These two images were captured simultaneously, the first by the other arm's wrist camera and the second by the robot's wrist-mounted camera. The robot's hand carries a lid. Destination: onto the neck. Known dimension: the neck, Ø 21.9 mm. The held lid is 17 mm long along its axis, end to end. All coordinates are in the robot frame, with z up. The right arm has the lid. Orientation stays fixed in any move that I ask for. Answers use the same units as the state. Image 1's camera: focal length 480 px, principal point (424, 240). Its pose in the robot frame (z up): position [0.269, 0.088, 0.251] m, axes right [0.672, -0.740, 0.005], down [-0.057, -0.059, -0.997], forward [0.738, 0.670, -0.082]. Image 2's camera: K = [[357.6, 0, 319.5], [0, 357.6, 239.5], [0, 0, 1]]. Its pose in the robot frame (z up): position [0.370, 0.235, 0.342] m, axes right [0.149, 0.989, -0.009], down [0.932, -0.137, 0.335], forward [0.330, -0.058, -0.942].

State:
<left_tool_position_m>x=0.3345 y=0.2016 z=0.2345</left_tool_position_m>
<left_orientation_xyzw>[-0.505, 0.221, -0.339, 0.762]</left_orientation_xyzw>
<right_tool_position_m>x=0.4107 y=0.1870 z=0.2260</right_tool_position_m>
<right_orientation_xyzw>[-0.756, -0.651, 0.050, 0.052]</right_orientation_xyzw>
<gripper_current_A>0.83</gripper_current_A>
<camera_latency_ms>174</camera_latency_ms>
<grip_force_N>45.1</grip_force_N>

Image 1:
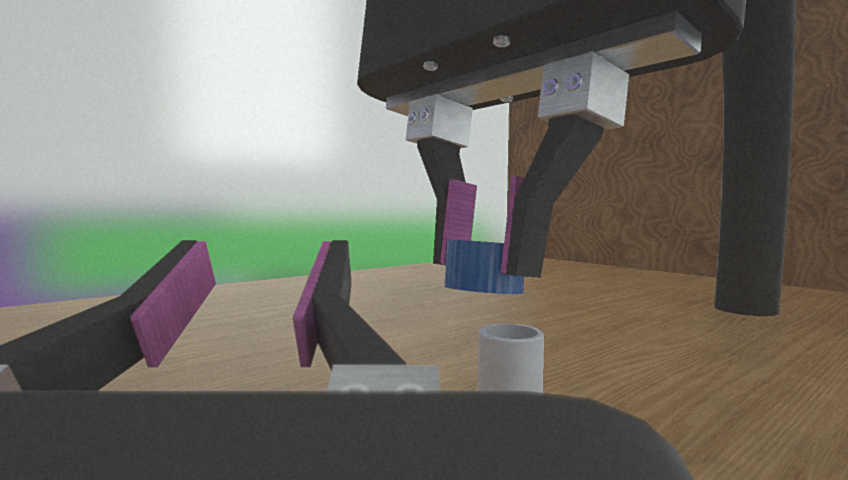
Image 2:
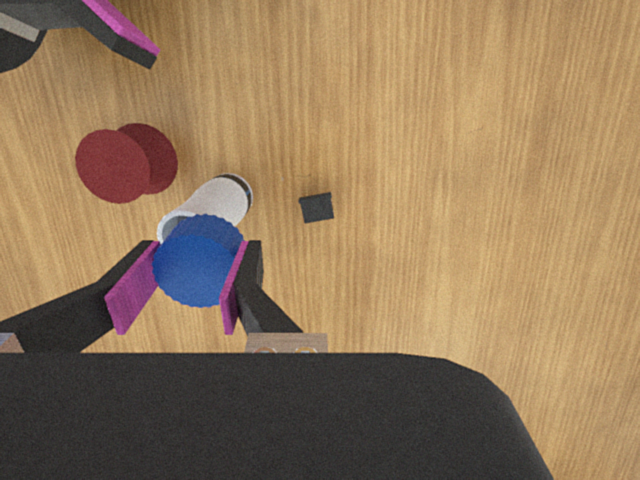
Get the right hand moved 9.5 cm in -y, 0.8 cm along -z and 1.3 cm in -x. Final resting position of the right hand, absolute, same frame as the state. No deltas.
x=0.3977 y=0.0920 z=0.2180

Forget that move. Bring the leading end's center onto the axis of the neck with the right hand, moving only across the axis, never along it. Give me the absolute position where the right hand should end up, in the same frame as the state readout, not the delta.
x=0.4083 y=0.1736 z=0.2260
